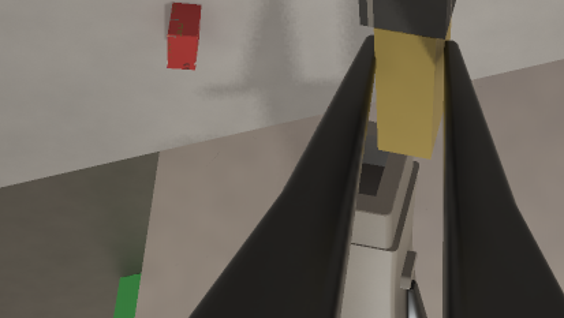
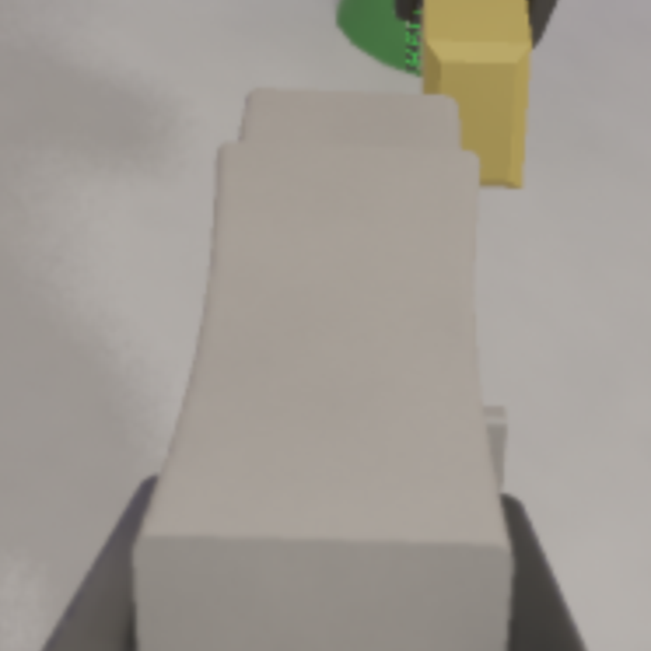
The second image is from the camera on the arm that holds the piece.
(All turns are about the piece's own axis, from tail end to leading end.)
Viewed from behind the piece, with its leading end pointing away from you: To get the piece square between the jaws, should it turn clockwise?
yes
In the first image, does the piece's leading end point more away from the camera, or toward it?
toward
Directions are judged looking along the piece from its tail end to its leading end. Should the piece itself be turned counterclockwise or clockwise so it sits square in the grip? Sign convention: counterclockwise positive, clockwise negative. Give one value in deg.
-2
